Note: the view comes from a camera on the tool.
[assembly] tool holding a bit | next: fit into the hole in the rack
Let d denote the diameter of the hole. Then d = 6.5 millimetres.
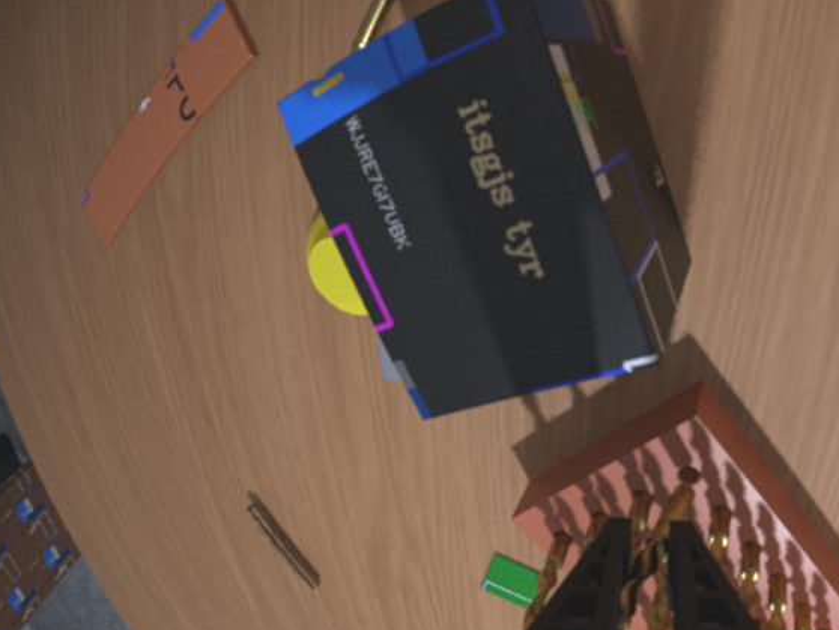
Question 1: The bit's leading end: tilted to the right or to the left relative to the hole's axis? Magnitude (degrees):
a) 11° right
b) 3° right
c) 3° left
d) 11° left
a

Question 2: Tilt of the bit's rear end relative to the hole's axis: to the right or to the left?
Left

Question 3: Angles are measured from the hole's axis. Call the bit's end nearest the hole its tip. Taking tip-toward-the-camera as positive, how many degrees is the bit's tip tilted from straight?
-4 degrees
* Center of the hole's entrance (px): (688,476)
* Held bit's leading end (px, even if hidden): (685,491)
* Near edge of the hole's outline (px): (689,467)
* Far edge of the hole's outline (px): (687,484)
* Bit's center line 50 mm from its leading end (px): (623,607)
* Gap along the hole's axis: 7.2 mm
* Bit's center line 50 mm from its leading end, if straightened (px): (662,627)
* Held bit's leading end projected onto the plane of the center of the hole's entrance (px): (688,476)
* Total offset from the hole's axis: 0.1 mm
